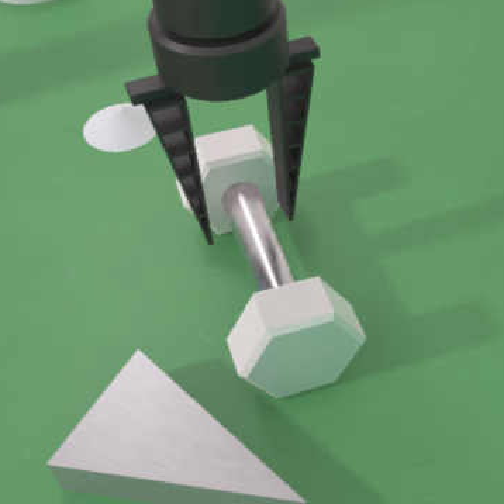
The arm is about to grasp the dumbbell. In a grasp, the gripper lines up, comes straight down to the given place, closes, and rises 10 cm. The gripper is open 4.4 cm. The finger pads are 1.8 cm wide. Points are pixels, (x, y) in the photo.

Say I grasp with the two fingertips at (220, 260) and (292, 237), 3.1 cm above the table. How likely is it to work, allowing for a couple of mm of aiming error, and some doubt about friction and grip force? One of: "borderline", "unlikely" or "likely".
borderline
